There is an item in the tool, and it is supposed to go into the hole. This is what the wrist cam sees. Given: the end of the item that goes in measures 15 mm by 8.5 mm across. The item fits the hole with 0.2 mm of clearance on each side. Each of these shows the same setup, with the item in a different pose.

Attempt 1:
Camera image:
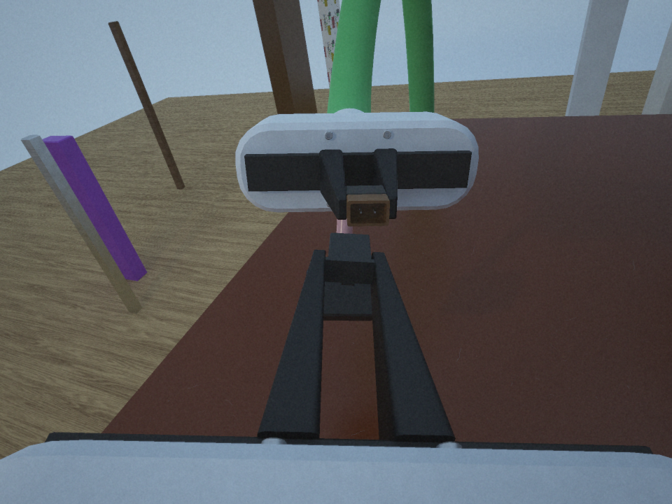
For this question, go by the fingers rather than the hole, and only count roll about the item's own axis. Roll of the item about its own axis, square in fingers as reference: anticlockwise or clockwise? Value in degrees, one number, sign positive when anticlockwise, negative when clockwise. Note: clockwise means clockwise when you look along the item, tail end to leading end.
0
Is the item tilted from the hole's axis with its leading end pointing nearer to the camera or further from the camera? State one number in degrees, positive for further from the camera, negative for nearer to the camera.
-5
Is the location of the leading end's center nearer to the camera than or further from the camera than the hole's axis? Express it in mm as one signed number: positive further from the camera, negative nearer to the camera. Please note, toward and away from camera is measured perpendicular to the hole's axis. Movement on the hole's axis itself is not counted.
3.2
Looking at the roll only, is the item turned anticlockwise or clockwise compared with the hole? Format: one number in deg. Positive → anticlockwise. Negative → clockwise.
-4
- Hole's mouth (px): (368, 213)
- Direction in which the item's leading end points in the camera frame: [0.03, -0.52, 0.85]

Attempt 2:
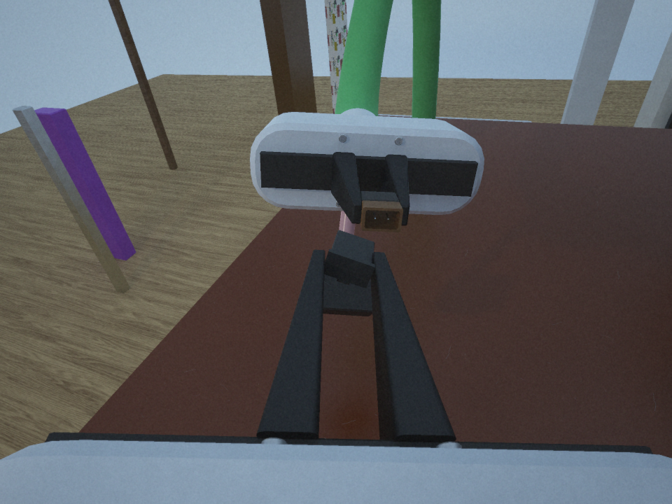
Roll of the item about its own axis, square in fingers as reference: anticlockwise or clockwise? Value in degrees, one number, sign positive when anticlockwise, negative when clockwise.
-15
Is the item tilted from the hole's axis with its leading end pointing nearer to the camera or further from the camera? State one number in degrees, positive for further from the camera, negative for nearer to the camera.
2
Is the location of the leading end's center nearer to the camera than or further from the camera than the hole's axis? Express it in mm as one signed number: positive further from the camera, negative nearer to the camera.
-4.1
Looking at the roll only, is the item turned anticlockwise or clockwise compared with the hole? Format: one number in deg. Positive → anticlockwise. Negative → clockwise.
-15
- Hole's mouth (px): (382, 220)
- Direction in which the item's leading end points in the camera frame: [0.14, -0.45, 0.88]

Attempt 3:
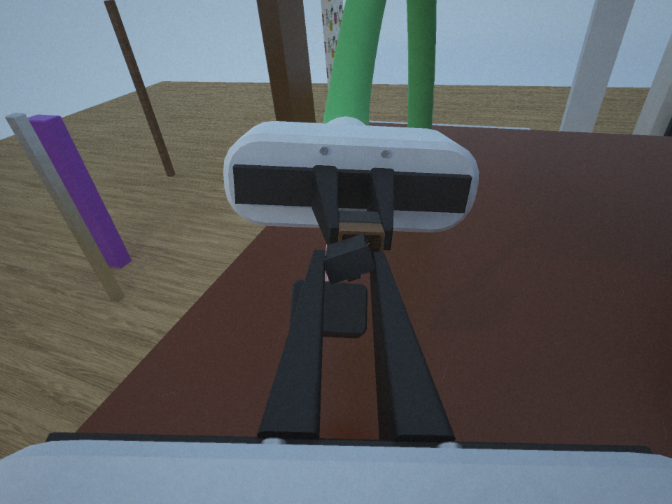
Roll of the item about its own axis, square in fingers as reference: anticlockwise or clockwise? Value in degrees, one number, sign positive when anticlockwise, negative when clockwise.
22
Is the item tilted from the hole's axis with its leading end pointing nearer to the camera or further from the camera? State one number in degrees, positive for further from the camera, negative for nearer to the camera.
10
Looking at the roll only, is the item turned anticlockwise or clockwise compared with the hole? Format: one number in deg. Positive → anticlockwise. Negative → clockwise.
22
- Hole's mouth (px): (361, 244)
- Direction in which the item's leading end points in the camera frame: [0.01, -0.28, 0.96]

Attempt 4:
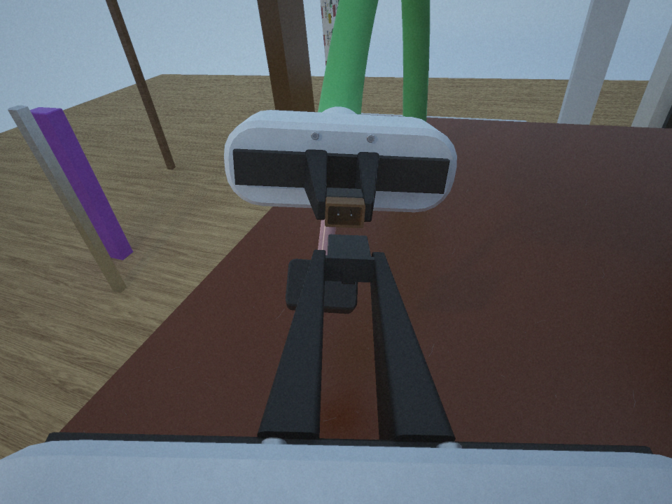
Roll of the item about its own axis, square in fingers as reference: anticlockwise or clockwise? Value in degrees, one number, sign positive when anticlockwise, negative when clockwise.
0
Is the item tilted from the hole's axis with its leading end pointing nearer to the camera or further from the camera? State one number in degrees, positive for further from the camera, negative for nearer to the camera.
0
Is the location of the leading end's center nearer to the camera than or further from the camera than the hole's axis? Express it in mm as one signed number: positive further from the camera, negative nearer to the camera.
0.0
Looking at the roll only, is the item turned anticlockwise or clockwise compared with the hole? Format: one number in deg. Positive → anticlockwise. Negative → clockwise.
0
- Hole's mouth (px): (344, 216)
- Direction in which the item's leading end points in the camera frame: [-0.01, -0.46, 0.89]

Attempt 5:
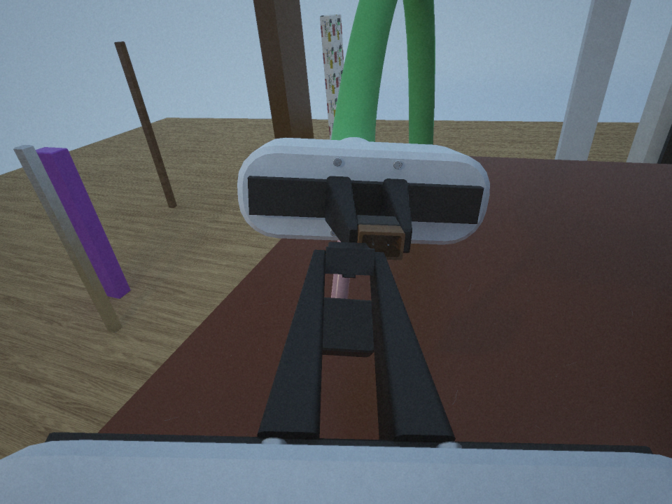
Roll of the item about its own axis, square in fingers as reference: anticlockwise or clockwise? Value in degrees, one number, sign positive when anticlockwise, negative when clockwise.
0
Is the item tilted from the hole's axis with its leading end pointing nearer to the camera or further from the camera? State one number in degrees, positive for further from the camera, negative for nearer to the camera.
13
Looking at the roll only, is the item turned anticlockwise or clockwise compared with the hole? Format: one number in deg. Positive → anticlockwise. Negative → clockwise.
0
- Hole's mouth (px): (381, 245)
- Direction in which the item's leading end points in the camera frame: [-0.01, -0.14, 0.99]

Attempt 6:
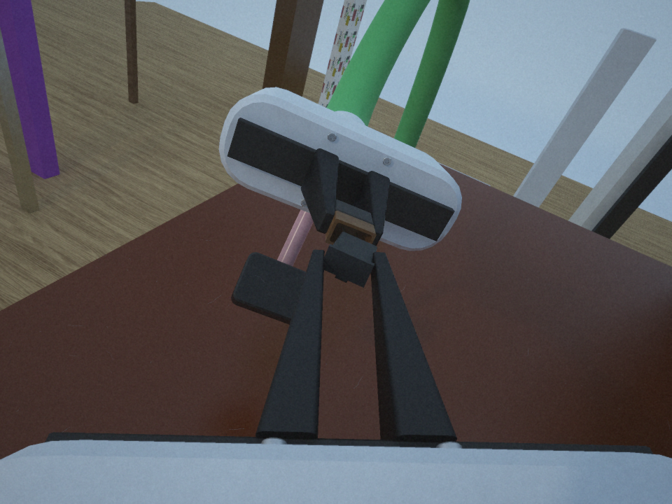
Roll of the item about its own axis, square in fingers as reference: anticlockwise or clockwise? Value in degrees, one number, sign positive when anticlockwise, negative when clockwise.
-18
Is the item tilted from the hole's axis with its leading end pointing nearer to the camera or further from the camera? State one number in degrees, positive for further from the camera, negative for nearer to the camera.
9
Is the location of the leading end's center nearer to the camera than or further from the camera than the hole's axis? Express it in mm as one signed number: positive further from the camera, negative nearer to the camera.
0.8
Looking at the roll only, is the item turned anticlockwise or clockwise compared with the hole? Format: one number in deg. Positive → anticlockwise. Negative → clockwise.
3
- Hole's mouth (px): (350, 238)
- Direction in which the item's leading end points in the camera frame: [0.21, -0.33, 0.92]

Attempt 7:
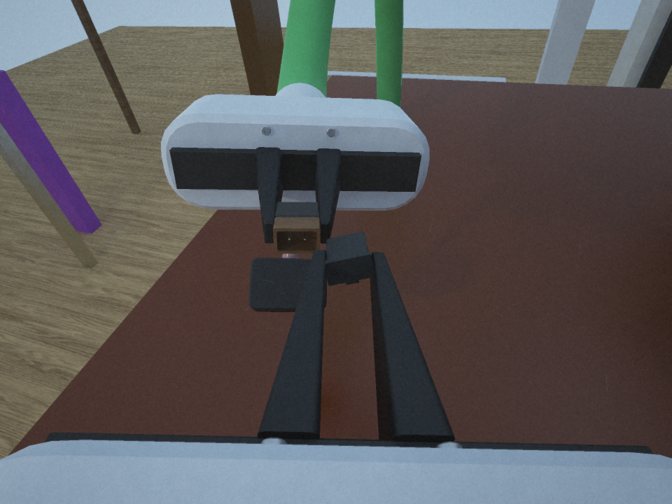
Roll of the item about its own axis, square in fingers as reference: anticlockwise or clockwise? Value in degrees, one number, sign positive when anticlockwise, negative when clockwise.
16
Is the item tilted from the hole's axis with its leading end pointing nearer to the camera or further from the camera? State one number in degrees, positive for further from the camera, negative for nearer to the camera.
6
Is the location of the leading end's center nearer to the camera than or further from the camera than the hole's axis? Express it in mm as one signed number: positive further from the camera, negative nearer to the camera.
1.7
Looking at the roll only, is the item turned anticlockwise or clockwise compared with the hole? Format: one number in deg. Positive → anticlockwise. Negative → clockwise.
15
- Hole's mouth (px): (297, 241)
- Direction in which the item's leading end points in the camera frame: [-0.01, -0.46, 0.89]
